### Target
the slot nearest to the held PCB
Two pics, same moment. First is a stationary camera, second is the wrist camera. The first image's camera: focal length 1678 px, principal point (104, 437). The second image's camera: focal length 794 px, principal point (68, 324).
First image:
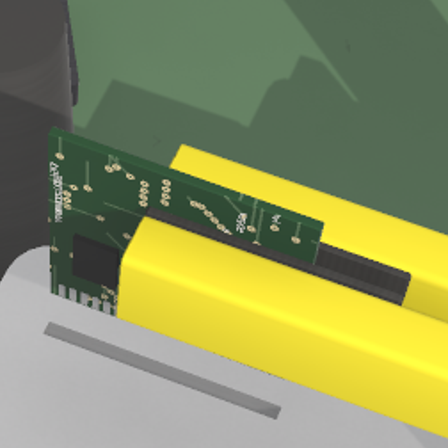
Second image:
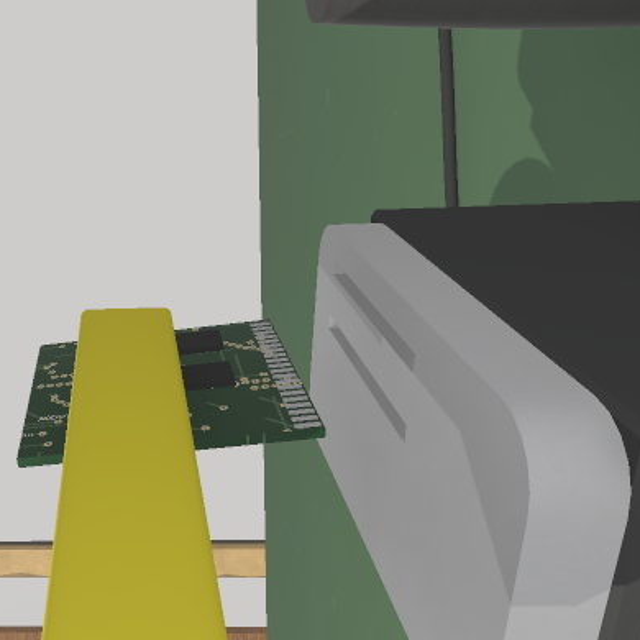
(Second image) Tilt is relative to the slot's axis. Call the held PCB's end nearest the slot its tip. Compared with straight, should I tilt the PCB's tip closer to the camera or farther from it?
Farther from the camera.
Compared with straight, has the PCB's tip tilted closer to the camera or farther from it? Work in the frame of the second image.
Closer to the camera.
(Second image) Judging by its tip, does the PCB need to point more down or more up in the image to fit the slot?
down
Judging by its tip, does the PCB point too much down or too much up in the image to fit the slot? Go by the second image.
up
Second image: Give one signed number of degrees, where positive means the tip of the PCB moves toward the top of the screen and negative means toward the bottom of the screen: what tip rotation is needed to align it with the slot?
-5
